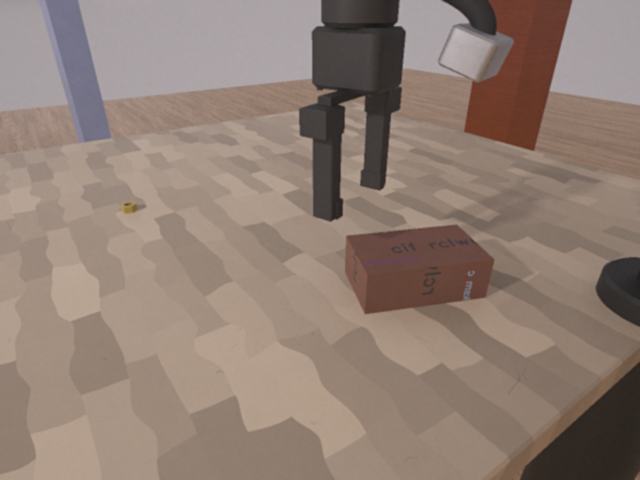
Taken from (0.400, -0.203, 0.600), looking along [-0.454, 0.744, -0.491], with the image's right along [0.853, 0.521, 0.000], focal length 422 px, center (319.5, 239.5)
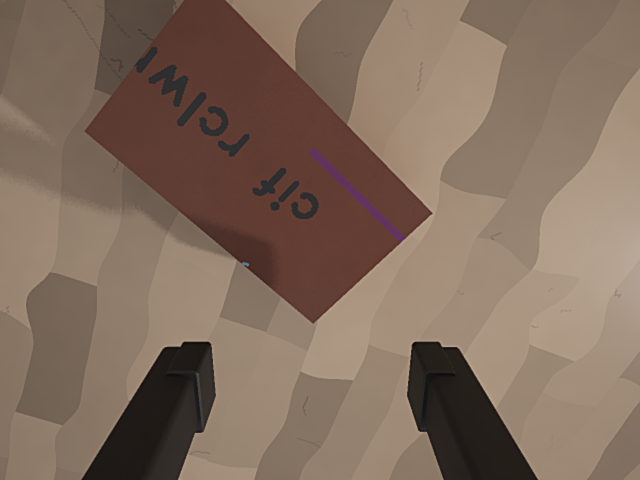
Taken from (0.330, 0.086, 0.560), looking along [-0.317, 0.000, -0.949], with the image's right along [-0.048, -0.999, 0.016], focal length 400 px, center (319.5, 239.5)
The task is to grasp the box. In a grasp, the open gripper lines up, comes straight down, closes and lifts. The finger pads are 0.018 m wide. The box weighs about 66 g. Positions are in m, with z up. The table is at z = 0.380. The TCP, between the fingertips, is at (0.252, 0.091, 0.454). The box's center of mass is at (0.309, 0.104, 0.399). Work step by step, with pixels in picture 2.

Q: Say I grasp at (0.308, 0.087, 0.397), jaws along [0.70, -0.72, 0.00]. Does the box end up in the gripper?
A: Open fingertips: (265, 217) and (368, 106)
Their height above the table: 0.017 m
Way in: a finger hits the box at (277, 250).
Answer: No.
